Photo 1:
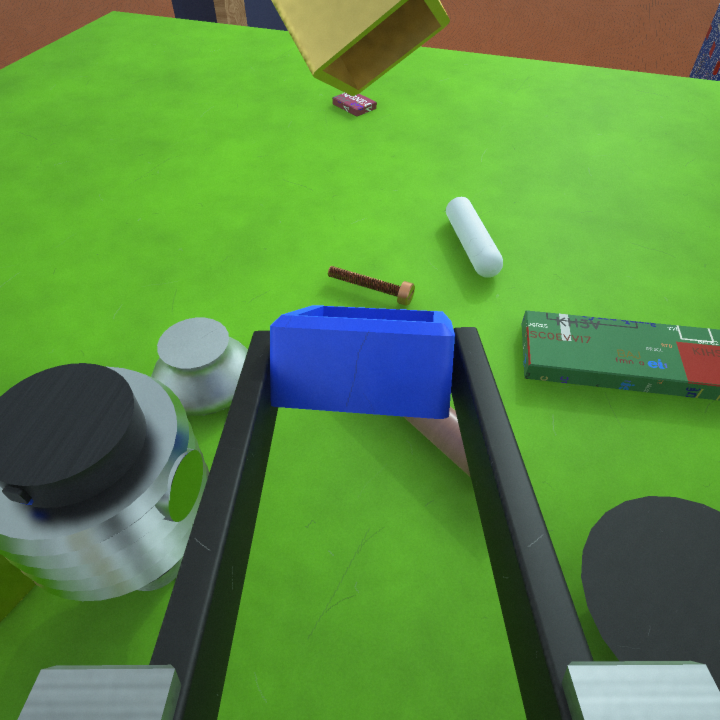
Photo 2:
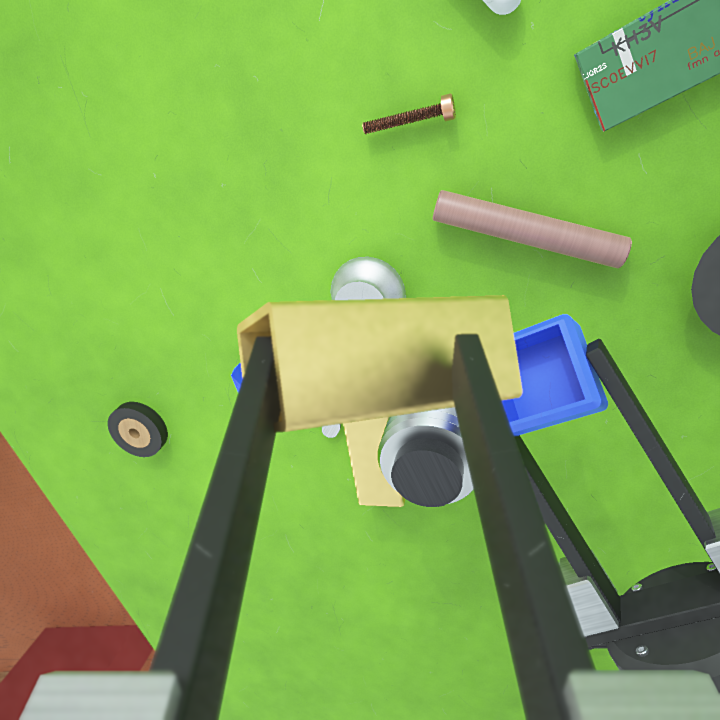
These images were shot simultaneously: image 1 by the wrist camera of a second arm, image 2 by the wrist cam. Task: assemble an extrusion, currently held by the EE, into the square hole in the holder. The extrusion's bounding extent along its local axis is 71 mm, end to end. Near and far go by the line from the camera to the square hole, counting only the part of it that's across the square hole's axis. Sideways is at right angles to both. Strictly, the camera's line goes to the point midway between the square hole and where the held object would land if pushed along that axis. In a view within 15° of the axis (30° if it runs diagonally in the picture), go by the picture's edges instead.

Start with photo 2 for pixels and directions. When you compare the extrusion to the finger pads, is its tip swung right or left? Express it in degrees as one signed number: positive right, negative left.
+61
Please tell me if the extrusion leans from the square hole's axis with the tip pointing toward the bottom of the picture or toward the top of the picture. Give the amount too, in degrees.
21° up
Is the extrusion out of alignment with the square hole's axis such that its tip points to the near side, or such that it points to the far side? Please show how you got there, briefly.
Tip at (481, 353)
50 mm back along its center line: (335, 366)
If it were straight, that would be at (407, 323)
The difference has a component of 67.6 px to the far side
At about 3.41 px/mm, that's 67.6 / 3.41 = 19.8 mm
Its back end leans asin(19.8 / 50) = 23° that way, so its tip points to the near side
Answer: Near side
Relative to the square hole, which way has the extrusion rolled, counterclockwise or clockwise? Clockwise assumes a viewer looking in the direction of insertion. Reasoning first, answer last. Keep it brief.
Across its tip, its midline runs from (473, 305) to (488, 401)
Matched to the square hole, that would run from (467, 308) to (495, 399)
So it's rolled about 13° clockwise
Answer: Clockwise
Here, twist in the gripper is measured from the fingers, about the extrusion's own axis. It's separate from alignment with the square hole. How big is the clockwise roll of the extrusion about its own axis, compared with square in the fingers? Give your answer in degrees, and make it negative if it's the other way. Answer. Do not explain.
-15
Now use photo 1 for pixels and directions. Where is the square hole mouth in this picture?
(371, 313)
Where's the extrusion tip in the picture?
(384, 47)
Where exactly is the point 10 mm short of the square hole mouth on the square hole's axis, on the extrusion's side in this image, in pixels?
(373, 273)
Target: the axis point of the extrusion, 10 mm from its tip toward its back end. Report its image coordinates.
(363, 8)
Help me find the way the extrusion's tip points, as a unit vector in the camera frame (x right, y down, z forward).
[0.49, 0.87, 0.09]
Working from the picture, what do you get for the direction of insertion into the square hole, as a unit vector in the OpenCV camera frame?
[-0.04, 0.98, 0.18]
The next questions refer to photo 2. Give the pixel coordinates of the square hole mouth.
(532, 374)
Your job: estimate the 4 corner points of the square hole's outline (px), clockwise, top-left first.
(485, 351), (558, 323), (585, 399), (507, 423)
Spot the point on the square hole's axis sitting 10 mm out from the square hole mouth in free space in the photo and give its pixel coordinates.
(525, 371)
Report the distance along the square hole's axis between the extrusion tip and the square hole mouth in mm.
62.5 mm
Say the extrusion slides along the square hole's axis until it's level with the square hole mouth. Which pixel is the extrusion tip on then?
(533, 374)
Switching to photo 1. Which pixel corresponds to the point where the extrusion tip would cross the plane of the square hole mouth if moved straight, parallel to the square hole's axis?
(373, 313)
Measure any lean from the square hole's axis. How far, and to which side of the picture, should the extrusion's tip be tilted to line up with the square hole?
32° to the left
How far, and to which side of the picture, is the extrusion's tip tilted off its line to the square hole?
32° to the right
